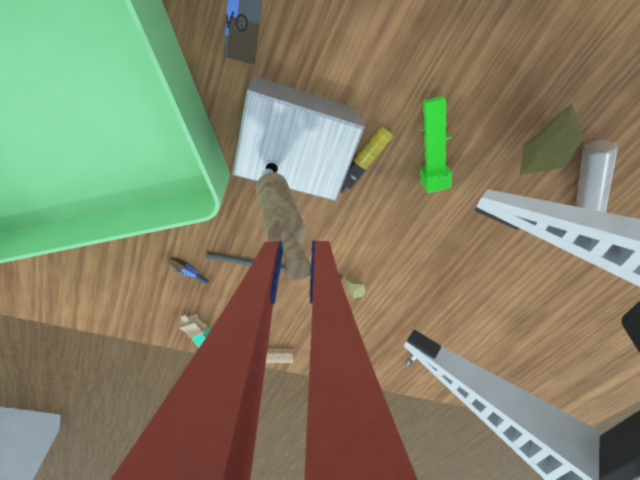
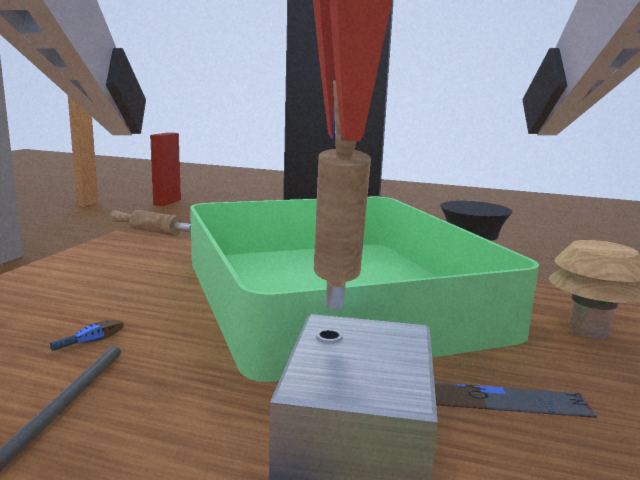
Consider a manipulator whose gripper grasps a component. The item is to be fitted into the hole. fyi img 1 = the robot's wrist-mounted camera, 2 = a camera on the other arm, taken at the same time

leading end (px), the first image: (267, 174)
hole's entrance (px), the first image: (271, 168)
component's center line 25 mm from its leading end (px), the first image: (274, 194)
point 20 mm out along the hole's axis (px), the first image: (269, 183)
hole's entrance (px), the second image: (329, 334)
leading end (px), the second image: (334, 304)
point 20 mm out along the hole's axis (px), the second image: (331, 288)
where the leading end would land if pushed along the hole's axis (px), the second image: (333, 332)
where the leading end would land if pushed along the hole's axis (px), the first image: (268, 165)
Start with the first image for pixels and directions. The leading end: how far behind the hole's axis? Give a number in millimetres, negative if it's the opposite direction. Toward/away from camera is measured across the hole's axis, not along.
-1.6
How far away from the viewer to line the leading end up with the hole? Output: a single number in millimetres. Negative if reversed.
1.6
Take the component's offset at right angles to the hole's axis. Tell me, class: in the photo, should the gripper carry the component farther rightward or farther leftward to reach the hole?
It should carry it farther rightward.
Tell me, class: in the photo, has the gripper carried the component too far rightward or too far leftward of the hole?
It has carried it too far leftward.
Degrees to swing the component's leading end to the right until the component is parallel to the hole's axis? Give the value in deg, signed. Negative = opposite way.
12
